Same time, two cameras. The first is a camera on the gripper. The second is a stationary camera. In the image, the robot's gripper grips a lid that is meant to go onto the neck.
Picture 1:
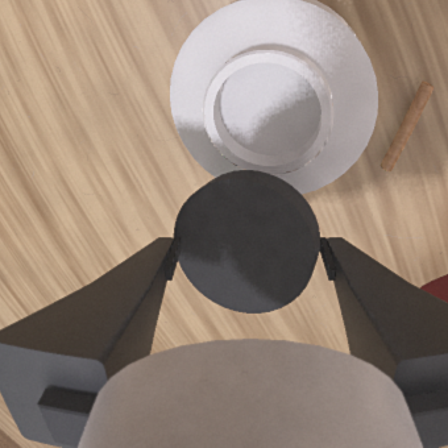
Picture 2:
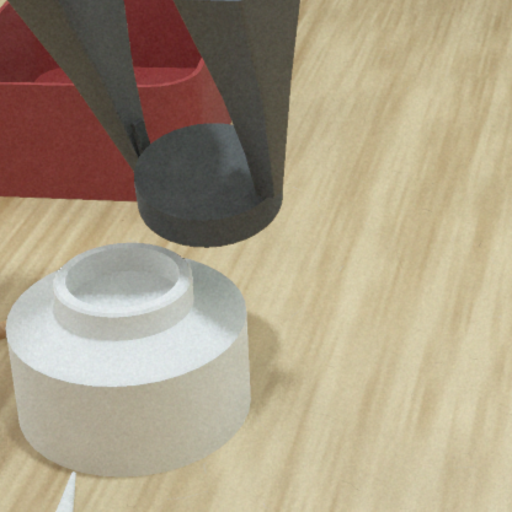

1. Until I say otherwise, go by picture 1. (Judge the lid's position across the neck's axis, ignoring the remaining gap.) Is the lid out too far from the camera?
Yes
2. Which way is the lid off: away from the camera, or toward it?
away
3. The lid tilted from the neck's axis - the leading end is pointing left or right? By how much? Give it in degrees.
Right, 11°
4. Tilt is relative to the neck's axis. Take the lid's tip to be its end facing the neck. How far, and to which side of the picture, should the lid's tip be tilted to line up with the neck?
11° to the left
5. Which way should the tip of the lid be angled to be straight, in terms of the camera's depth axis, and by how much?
Toward the camera, 9°
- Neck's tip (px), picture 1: (266, 116)
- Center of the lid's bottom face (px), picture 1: (251, 236)
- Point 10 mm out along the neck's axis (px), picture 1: (263, 125)
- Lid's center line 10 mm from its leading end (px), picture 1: (243, 246)
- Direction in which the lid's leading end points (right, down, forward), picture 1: [0.29, -0.16, 0.94]
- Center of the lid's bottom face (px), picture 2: (210, 197)
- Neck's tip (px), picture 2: (122, 276)
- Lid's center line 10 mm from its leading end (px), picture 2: (208, 177)
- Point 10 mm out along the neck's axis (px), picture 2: (120, 251)
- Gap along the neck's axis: 13 mm
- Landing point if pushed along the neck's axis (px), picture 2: (211, 228)
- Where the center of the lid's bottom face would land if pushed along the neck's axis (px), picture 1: (256, 218)
